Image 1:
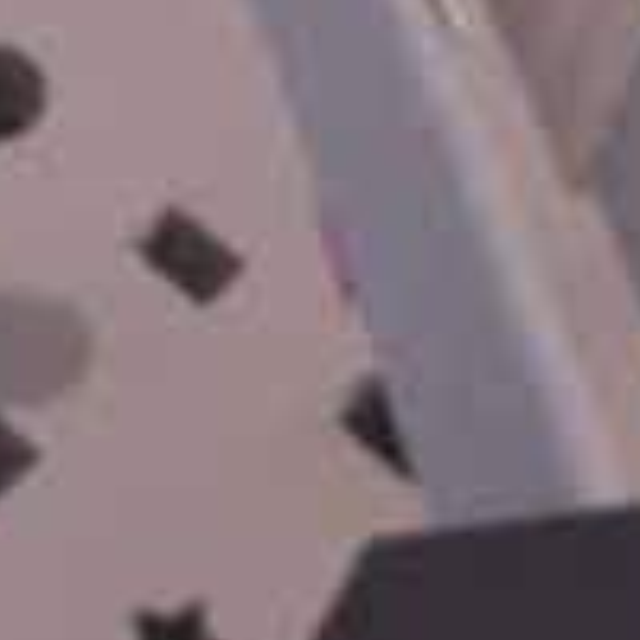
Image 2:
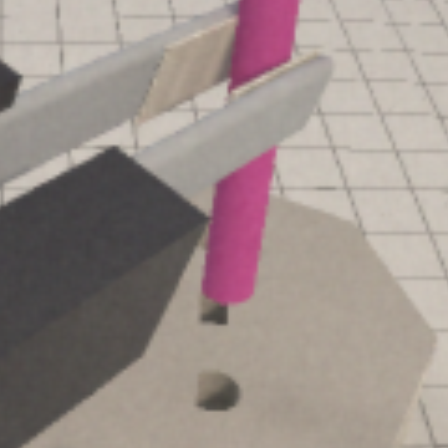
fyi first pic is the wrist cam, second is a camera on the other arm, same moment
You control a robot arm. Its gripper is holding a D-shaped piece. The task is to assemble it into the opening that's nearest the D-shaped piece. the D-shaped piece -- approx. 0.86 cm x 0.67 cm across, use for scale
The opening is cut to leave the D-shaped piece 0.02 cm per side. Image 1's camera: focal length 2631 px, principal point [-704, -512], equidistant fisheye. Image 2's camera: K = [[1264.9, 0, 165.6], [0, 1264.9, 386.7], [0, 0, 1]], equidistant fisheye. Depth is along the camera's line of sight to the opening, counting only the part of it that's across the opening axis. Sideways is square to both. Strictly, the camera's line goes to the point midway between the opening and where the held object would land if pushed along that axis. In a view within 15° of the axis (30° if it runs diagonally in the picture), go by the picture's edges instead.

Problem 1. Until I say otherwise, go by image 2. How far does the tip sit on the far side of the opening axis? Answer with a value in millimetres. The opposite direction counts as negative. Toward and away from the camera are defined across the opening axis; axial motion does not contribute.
6
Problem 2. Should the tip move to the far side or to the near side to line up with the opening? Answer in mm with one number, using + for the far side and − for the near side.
-6
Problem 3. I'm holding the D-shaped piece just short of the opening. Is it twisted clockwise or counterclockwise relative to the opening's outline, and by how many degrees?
Clockwise, 35 degrees.
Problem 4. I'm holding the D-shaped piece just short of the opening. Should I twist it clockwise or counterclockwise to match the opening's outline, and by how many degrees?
Counterclockwise, 35 degrees.
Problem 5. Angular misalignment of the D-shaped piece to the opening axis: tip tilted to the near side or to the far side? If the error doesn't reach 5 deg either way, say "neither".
near side
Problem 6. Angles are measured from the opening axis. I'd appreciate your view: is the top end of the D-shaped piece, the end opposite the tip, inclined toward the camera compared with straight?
No
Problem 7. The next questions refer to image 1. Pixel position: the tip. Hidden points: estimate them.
[367, 252]
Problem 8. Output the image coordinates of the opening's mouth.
[398, 427]
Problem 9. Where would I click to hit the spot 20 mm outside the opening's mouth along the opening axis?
[438, 284]
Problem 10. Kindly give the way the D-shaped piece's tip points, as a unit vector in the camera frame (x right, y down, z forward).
[0.27, 0.77, 0.57]
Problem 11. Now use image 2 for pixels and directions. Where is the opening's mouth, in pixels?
[213, 391]
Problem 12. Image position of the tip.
[226, 289]
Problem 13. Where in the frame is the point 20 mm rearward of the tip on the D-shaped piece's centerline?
[242, 179]
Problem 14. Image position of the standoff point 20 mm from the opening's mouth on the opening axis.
[227, 299]
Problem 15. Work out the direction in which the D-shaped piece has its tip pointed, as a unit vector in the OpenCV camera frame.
[-0.09, 0.77, 0.63]
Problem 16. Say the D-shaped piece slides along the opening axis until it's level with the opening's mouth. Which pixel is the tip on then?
[214, 366]
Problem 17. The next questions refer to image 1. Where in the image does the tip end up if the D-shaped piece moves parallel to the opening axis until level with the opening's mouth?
[339, 376]
